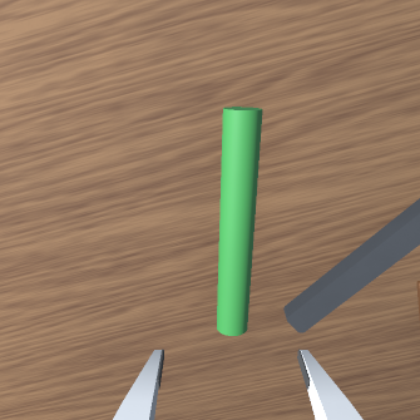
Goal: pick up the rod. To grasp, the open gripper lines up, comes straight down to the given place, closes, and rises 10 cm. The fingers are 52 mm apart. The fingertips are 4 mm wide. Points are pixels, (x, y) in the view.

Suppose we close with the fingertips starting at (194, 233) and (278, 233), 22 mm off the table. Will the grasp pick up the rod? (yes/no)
no
